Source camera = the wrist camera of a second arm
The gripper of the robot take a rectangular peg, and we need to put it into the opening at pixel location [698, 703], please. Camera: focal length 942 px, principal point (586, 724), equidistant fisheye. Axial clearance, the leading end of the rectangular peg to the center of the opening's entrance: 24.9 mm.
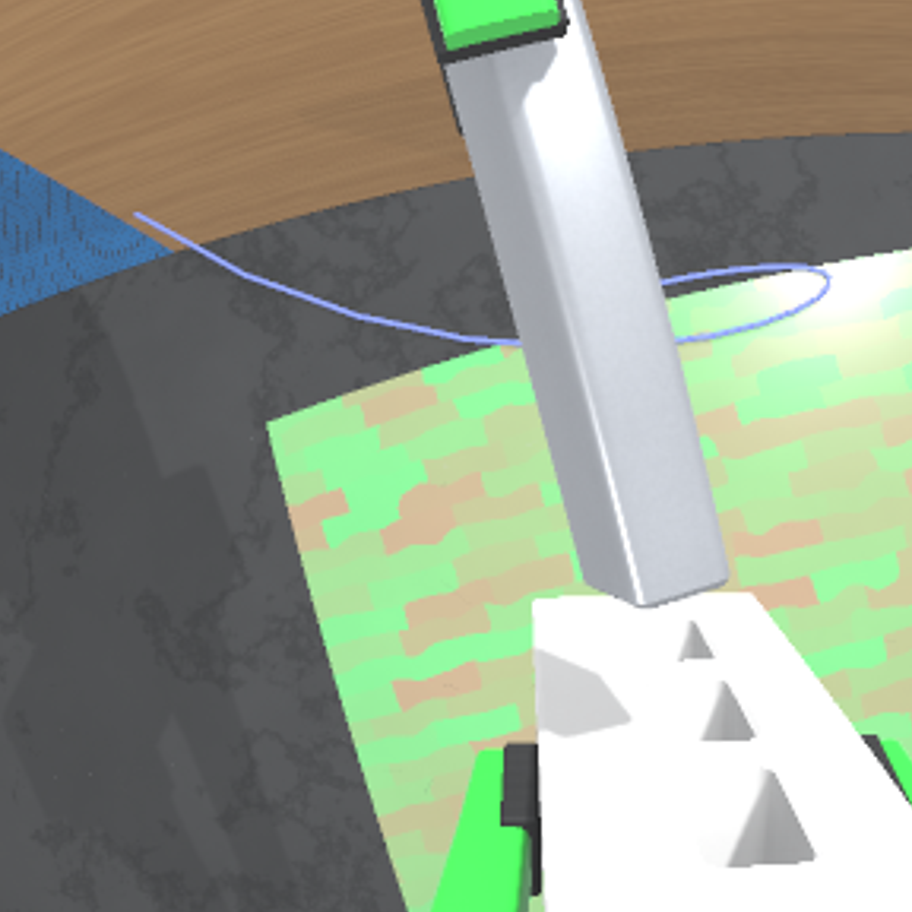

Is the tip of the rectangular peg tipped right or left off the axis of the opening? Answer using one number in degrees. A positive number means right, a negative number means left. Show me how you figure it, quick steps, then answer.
Tip at (654, 585)
50 mm back along its center line: (562, 228)
If it were straight, that would be at (656, 214)
The difference has a component of 95.5 px left
At about 7.8 px/mm, that's 95.5 / 7.8 = 12.2 mm
Its tail end leans asin(12.2 / 50) = 14° that way, so its tip points right
Final answer: 14

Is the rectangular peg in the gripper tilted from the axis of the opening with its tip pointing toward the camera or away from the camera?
Toward

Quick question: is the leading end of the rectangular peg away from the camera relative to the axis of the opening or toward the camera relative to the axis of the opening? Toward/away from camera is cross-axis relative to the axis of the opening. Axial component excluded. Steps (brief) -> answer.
Tip at (654, 585), opening at (698, 703)
Gap along the axis ≈ 24.9 mm
Pushed straight in, it lands at (651, 749)
Its miss has a component of 46.8 px toward the camera
Scale that way ≈ 2.72 px/mm
Offset = 46.8 / 2.72 = 17.2 mm
Final answer: Toward

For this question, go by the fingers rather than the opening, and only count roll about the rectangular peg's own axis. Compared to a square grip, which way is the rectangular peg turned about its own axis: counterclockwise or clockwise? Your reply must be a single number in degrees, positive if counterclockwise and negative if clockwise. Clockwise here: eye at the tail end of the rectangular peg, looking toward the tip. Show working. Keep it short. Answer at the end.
Across its tip, its midline runs from (615, 598) to (692, 574)
Square in the fingers, that would run from (613, 596) to (695, 575)
So it's rolled about 14° counterclockwise
Final answer: 14

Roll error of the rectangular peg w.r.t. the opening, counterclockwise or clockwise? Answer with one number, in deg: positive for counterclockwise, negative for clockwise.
14

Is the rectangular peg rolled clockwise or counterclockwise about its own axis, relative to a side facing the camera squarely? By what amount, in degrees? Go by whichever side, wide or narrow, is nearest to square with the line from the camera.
18 deg counterclockwise
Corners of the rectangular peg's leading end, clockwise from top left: (590, 586), (661, 564), (728, 585), (645, 611)
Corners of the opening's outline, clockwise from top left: (644, 674), (725, 672), (759, 737), (666, 741)
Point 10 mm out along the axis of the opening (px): (700, 646)
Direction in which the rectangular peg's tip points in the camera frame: [0.25, 0.91, 0.34]
